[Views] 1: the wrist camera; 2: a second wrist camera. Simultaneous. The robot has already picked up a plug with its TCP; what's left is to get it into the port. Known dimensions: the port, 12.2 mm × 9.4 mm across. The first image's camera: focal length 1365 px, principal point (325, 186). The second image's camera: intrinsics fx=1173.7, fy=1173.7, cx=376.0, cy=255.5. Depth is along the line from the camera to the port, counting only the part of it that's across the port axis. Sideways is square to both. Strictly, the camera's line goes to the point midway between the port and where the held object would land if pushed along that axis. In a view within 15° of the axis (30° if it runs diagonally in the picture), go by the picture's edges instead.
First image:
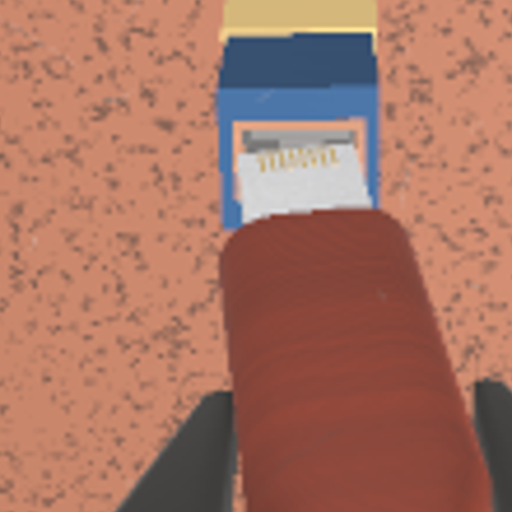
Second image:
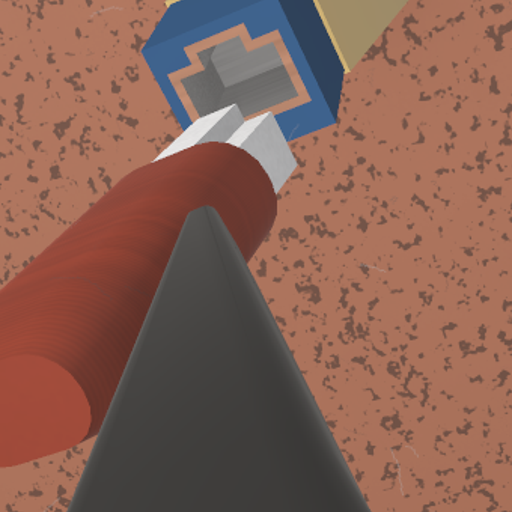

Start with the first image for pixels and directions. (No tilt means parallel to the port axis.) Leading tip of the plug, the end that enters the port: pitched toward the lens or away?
Toward the lens
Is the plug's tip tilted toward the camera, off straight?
Yes.
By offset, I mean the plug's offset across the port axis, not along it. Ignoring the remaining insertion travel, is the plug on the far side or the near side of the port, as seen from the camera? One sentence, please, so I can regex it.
It is on the near side.
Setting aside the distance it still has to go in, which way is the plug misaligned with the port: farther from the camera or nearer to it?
Nearer
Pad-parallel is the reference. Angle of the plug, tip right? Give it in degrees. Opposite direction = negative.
-7
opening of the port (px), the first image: (299, 160)
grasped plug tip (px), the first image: (296, 176)
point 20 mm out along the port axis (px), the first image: (297, 242)
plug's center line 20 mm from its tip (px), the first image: (322, 292)
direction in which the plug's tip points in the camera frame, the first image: [-0.13, -0.52, 0.85]
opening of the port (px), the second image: (239, 87)
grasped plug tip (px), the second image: (239, 155)
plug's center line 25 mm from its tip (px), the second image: (159, 246)
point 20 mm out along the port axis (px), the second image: (213, 156)
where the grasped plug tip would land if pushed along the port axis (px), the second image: (253, 113)
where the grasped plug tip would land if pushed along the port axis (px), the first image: (298, 130)
